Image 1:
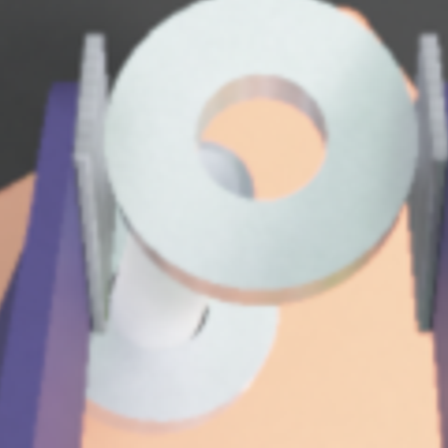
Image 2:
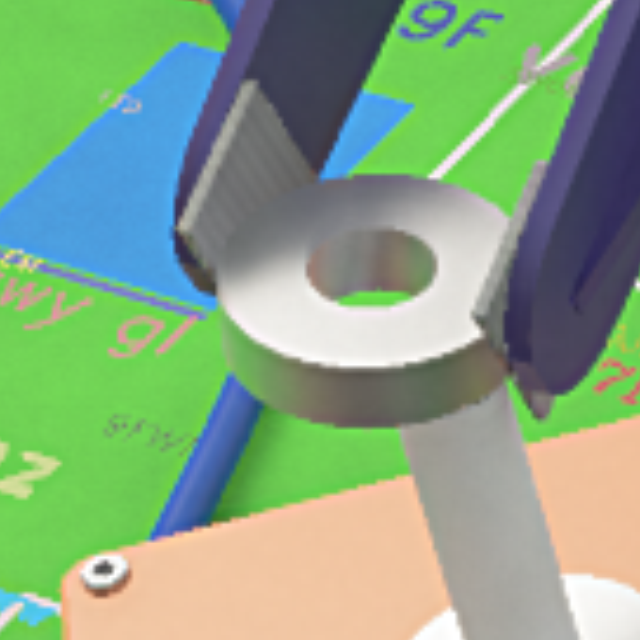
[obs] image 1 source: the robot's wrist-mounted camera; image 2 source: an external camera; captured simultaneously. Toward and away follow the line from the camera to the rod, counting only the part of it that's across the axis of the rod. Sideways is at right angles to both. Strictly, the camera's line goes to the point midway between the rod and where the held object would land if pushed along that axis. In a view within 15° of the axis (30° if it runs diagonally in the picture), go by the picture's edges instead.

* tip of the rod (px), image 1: [202, 183]
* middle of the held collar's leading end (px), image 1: [261, 159]
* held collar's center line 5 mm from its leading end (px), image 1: [261, 144]
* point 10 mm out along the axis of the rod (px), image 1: [217, 147]
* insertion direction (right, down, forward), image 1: [-0.16, 0.37, 0.92]
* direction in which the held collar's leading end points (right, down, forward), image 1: [0.00, 0.30, 0.95]
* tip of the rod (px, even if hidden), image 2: [439, 364]
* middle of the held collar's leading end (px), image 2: [376, 331]
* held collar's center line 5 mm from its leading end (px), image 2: [373, 290]
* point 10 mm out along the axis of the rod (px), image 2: [415, 283]
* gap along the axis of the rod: 4.2 mm
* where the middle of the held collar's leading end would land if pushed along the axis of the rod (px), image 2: [386, 365]
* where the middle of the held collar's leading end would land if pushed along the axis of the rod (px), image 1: [254, 174]
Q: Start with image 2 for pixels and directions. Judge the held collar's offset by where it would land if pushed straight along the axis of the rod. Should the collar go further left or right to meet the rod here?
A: right
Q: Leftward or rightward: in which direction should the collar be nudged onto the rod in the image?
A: Rightward
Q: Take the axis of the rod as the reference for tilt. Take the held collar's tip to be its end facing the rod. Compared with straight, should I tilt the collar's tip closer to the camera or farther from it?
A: Closer to the camera.
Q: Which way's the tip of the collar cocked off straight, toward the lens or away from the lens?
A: Away
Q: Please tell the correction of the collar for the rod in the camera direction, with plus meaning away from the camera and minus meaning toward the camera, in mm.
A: -2.2 mm
